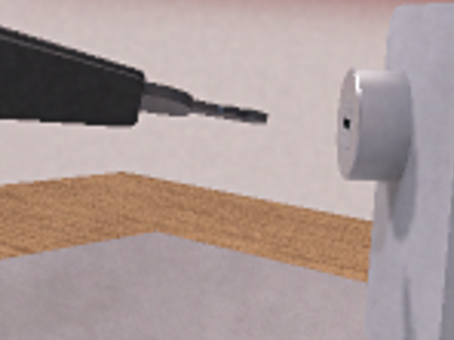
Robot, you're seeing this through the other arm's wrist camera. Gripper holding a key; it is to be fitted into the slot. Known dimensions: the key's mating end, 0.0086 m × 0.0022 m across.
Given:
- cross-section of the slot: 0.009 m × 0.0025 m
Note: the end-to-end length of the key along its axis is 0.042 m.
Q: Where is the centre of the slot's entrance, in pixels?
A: [346, 123]

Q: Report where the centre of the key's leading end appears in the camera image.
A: [267, 118]

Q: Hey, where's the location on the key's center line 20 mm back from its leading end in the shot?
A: [187, 104]

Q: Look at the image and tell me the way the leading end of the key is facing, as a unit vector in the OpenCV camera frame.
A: [0.98, 0.17, 0.03]

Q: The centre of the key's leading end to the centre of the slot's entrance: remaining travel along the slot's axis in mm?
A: 19.6 mm

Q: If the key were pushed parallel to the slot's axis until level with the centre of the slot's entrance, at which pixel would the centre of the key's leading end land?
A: [344, 123]

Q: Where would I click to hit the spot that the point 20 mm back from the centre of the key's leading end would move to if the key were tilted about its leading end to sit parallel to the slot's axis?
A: [186, 114]

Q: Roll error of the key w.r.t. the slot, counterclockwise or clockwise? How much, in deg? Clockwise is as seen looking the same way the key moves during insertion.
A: Hard to tell from this view: probably between 6 degrees clockwise and 36 degrees counterclockwise. I'd look again from closer, or from another side.

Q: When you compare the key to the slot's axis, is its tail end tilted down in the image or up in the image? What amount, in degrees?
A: 7 degrees up

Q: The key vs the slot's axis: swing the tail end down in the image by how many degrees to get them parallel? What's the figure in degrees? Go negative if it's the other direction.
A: 7

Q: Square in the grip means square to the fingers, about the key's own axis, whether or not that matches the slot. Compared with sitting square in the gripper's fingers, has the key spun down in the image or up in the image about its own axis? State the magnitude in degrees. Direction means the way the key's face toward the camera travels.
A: Can't tell exactly from this view: somewhere between 48 degrees up and 6 degrees up. I'd look again from closer, or from another side.

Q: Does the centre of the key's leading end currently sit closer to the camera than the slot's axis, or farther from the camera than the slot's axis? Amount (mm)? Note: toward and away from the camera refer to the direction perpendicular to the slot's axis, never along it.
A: Can't tell exactly from this view: probably between 6.0 mm closer and 10.0 mm farther. I'd look again from closer, or from another side.

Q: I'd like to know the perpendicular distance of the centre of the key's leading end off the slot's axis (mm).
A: 2.7
